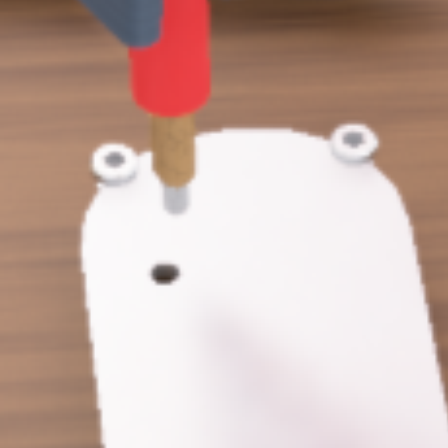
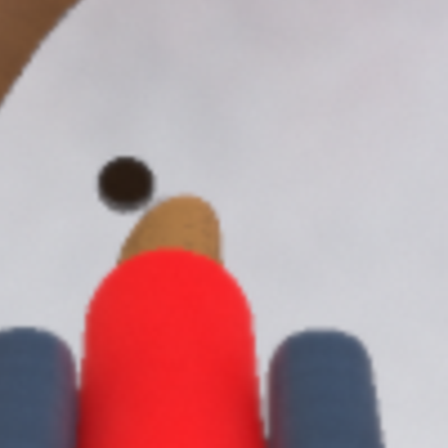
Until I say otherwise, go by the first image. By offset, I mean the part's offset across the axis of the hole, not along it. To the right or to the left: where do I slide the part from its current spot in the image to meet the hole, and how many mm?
To the left, 2 mm

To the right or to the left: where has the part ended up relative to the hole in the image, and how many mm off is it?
To the right, 2 mm

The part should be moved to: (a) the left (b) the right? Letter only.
a

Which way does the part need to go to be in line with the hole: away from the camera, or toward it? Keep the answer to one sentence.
It needs to go toward the camera.

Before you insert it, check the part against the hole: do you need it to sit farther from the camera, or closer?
Closer
